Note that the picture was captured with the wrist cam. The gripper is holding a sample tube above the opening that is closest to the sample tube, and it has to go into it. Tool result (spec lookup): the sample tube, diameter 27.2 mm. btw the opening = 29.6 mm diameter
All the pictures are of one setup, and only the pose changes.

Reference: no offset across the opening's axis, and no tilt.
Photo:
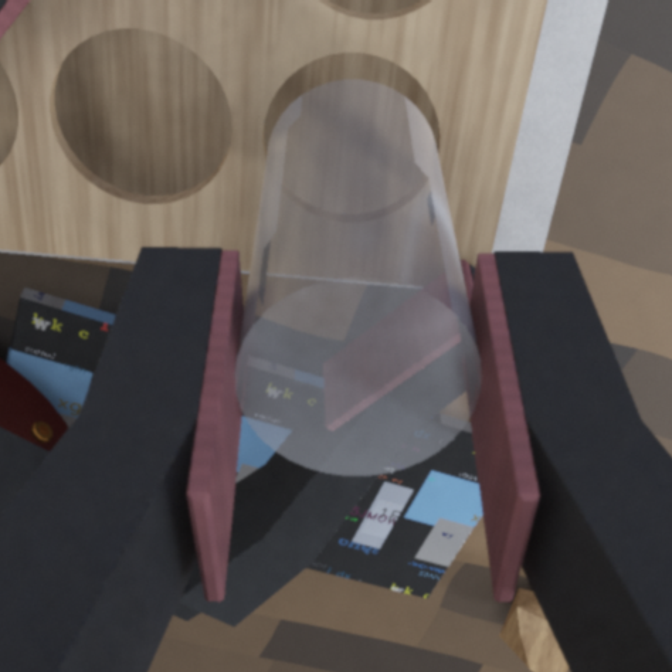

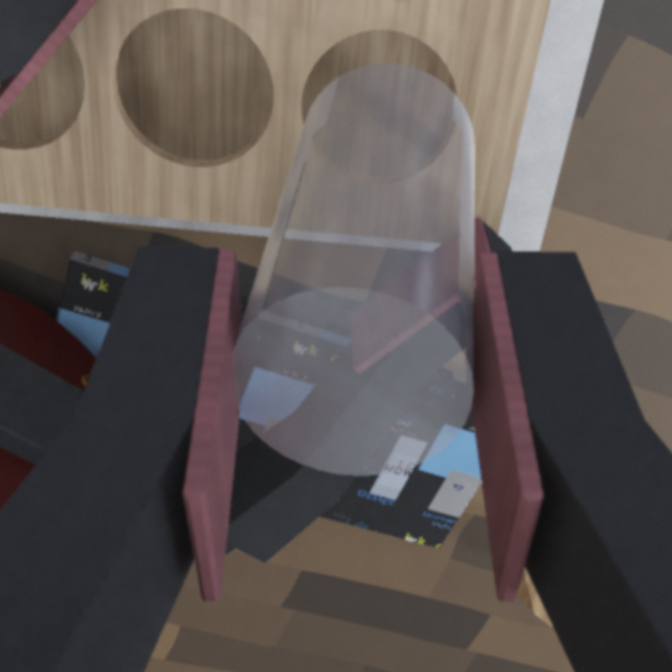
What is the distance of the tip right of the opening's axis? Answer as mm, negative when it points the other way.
1

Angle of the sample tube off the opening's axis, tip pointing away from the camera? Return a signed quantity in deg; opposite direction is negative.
-2.7

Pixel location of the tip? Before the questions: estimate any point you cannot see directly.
(388, 145)

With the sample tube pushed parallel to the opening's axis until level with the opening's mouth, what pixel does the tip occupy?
(381, 79)

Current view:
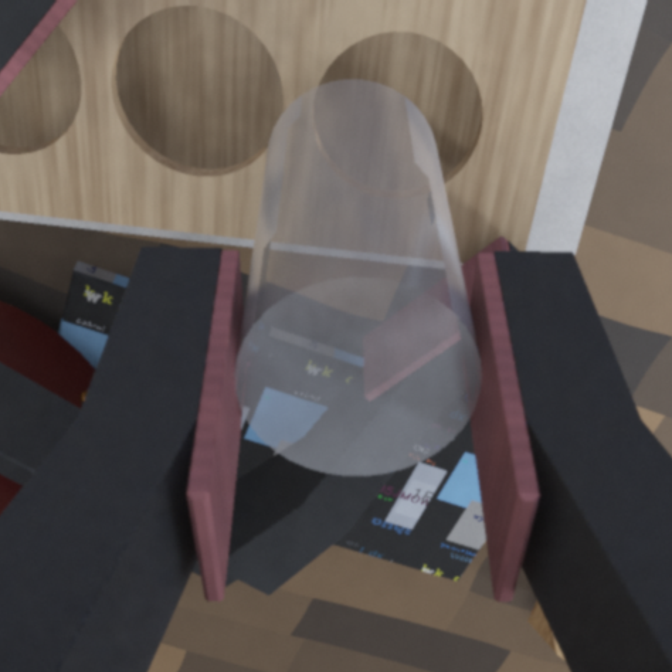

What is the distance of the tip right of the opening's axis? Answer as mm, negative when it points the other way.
-7

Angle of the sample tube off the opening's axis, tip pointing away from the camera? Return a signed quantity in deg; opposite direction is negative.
-0.4

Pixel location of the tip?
(352, 161)

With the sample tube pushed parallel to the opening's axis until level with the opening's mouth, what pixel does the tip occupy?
(355, 123)

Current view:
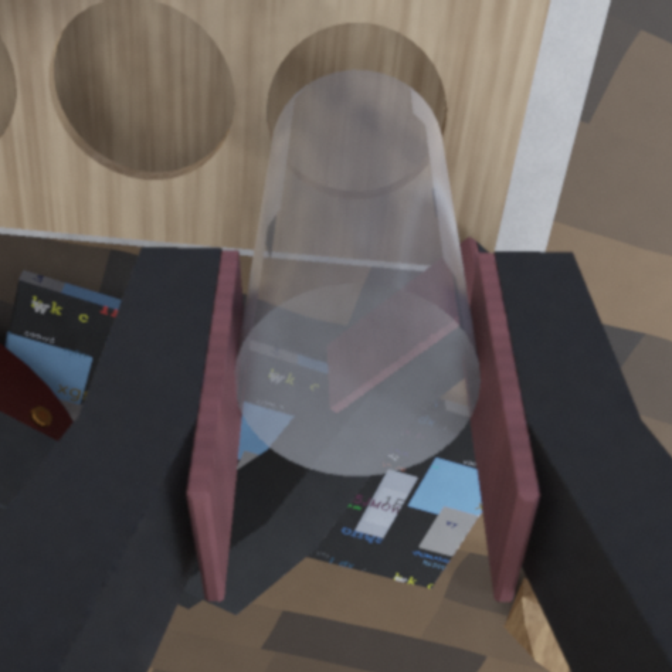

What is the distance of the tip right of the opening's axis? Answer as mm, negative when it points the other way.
0

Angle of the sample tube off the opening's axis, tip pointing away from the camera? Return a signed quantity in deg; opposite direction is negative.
-1.9

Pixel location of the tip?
(357, 152)

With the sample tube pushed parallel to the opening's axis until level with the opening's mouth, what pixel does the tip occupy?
(356, 134)

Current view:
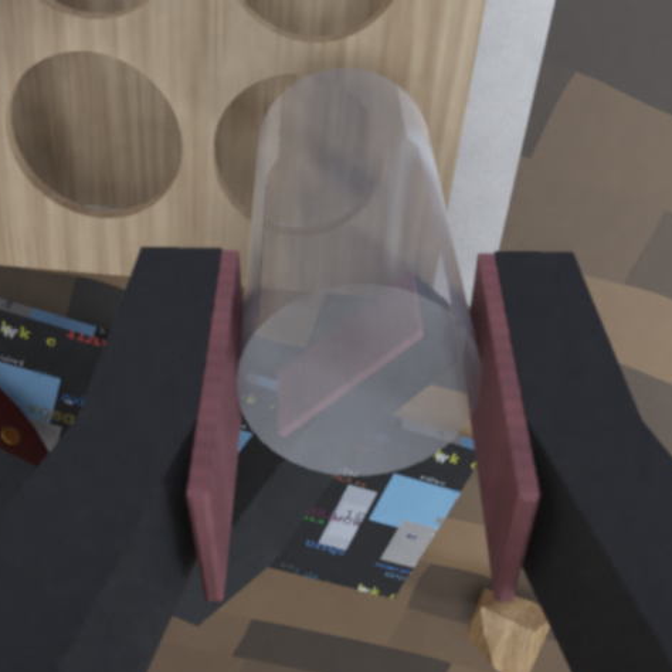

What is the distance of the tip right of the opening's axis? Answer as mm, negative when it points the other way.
8

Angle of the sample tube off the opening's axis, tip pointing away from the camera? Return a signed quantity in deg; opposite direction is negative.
-2.2

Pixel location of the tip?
(343, 150)

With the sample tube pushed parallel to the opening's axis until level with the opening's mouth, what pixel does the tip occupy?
(343, 122)

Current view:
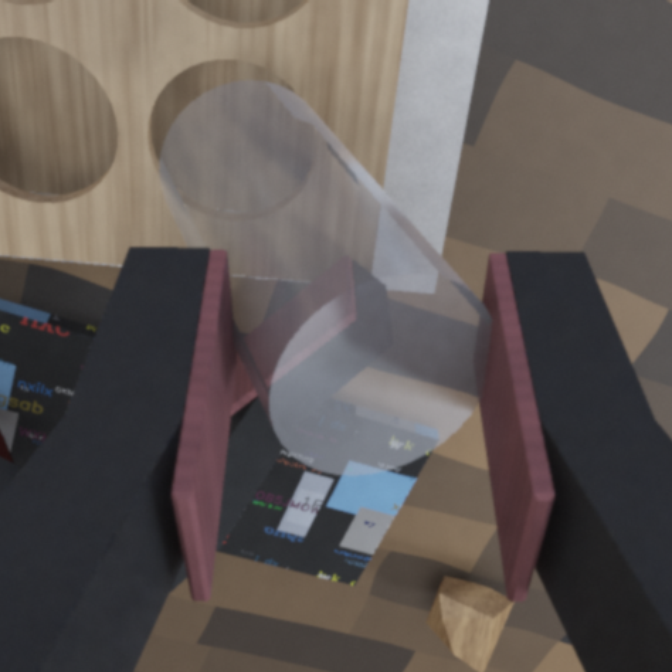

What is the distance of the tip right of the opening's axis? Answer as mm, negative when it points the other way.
3

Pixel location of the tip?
(244, 164)

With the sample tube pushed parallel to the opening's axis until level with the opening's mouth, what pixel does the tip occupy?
(252, 119)

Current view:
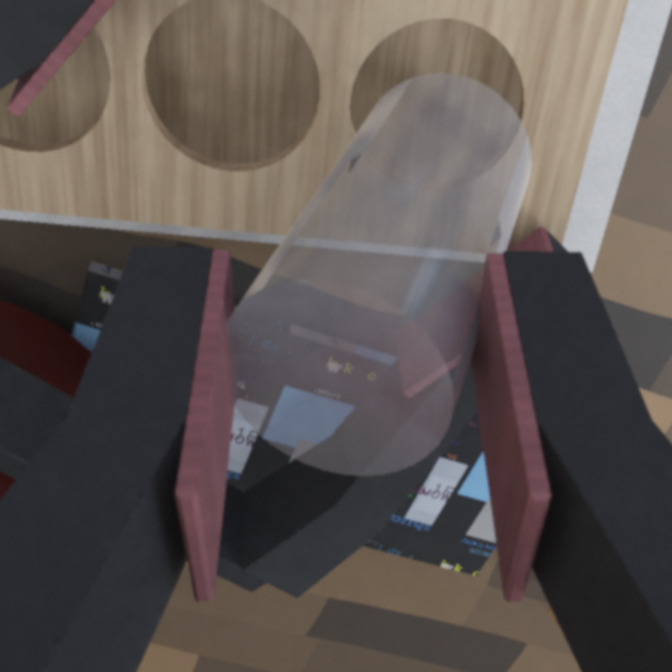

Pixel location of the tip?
(445, 156)

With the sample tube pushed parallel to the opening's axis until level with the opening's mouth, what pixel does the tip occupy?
(437, 120)

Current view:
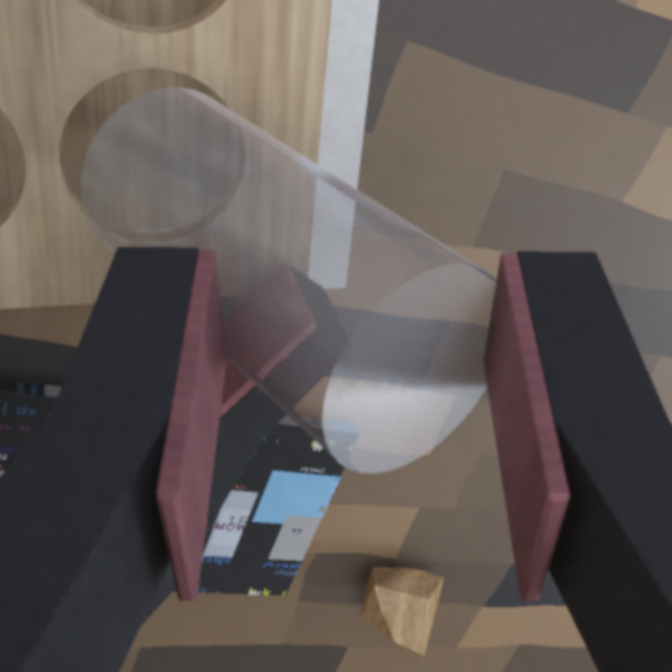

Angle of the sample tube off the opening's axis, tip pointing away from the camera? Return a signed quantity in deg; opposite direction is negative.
-4.7

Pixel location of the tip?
(162, 175)

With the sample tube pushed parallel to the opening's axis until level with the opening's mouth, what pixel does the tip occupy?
(153, 145)
